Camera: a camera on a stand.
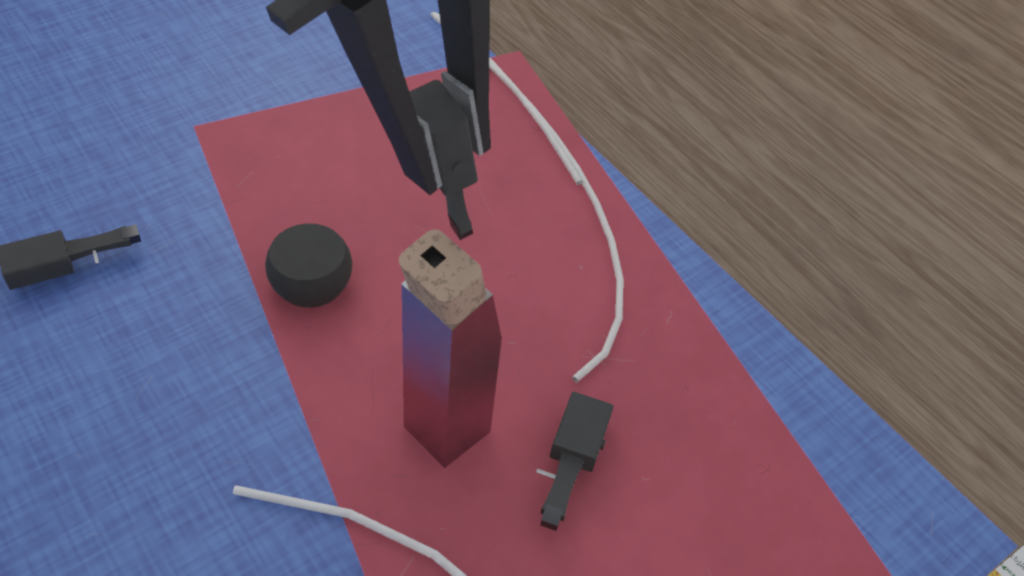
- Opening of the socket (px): (433, 256)
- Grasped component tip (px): (462, 230)
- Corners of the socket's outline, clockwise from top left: (419, 255), (432, 245), (446, 257), (434, 268)
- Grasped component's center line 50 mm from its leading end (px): (444, 151)
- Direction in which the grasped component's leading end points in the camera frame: [0.09, 0.54, 0.83]
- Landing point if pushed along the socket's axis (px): (462, 231)
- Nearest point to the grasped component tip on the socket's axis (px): (432, 255)
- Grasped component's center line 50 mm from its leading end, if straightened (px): (444, 158)
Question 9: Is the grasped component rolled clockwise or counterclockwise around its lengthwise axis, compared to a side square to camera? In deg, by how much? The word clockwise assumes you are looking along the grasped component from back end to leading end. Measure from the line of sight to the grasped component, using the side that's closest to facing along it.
Counterclockwise, 18°
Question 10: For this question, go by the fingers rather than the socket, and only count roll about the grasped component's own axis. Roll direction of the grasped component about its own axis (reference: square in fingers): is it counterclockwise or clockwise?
Clockwise
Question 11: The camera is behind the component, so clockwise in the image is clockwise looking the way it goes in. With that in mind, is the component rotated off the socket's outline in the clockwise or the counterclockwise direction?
It's rotated off in the clockwise direction.
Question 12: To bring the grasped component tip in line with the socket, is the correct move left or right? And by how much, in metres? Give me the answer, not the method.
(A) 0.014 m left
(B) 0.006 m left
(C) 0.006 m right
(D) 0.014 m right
A
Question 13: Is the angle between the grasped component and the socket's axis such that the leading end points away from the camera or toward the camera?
Toward
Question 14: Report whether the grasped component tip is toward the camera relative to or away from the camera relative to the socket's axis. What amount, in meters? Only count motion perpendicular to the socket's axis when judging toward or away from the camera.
Away, 0.008 m
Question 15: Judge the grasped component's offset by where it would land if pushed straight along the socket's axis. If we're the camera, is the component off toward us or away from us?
away from us
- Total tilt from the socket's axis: 4°
